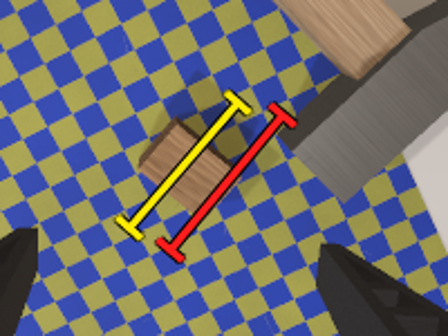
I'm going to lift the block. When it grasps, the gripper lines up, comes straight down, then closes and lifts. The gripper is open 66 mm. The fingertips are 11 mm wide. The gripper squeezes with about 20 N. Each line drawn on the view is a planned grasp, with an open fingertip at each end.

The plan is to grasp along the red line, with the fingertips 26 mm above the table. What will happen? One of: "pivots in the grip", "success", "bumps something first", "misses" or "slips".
misses
